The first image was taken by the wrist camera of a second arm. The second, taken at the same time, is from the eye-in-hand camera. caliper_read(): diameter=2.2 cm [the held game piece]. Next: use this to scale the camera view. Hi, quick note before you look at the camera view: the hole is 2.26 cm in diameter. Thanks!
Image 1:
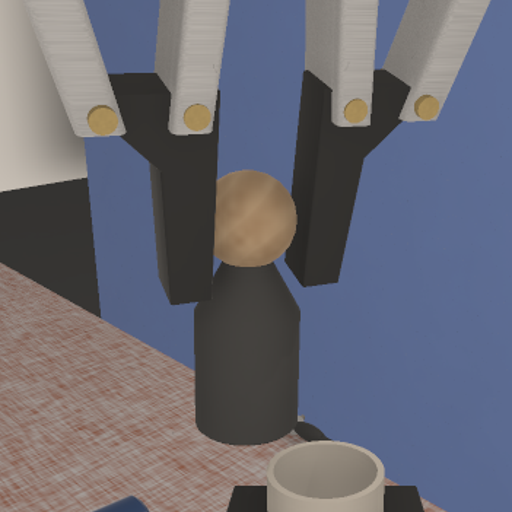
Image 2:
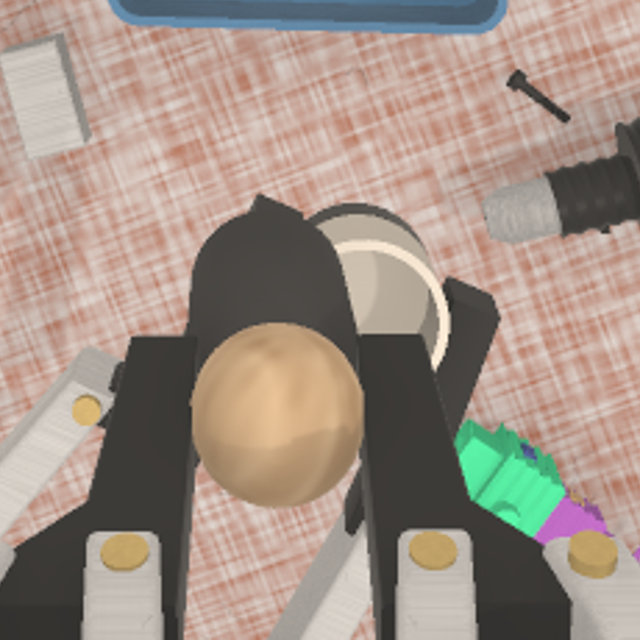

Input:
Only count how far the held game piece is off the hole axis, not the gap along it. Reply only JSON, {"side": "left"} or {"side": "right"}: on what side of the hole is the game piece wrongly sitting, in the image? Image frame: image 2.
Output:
{"side": "left"}
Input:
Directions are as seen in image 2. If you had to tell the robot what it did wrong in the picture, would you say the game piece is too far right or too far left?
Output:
I'd say it's too far left.
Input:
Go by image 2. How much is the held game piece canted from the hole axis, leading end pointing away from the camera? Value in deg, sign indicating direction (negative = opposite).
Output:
-2
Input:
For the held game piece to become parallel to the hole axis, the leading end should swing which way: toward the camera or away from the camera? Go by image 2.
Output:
away
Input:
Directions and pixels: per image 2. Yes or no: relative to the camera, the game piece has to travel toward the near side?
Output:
No
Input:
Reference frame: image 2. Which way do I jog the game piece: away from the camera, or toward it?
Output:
away
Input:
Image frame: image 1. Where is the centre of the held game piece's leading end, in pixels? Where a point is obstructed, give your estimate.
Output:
(246, 421)
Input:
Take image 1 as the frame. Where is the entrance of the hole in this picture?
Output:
(325, 469)
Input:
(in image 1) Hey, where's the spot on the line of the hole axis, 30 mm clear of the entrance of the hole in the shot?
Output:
(325, 339)
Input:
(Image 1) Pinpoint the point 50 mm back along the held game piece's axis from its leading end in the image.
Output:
(248, 194)
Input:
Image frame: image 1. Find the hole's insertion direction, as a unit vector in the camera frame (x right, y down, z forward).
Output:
[0.00, 0.97, 0.25]
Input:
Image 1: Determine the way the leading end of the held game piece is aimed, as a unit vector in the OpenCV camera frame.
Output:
[-0.03, 0.96, 0.27]
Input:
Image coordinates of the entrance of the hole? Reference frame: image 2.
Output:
(364, 324)
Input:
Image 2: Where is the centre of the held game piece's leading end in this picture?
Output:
(267, 284)
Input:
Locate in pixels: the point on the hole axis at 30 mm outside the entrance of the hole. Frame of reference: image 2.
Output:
(380, 398)
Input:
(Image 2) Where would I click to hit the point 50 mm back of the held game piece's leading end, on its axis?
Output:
(279, 433)
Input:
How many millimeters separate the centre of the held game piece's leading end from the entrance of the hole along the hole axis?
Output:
10.3 mm
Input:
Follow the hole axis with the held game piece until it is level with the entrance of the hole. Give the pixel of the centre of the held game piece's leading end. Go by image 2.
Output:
(267, 264)
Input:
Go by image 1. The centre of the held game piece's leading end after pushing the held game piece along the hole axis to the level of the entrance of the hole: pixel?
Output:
(248, 463)
